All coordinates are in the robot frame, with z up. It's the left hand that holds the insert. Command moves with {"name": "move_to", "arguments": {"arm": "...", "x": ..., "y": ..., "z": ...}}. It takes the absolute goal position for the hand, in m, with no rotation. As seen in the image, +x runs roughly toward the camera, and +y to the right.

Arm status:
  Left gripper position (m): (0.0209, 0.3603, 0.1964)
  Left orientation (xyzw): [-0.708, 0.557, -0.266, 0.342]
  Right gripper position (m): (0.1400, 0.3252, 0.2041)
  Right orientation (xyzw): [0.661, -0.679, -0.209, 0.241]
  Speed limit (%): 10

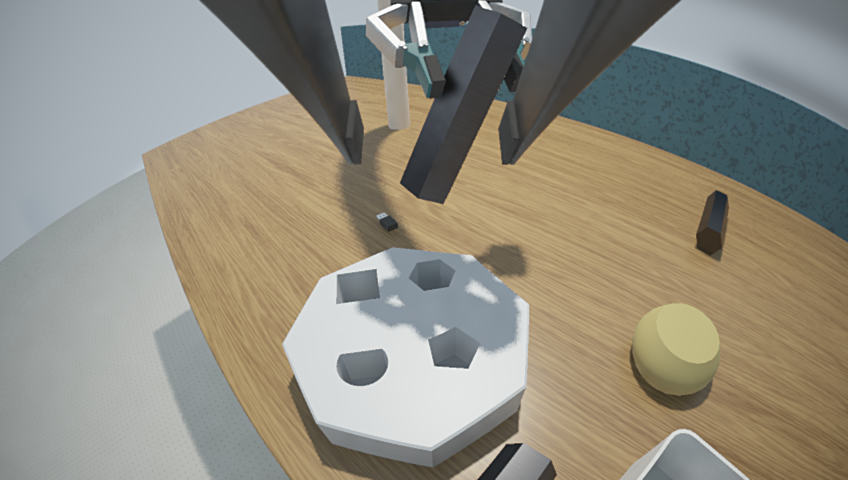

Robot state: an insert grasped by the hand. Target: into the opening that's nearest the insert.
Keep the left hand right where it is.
{"name": "move_to", "arguments": {"arm": "left", "x": 0.0209, "y": 0.3603, "z": 0.1964}}
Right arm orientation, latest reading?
[0.661, -0.679, -0.209, 0.241]
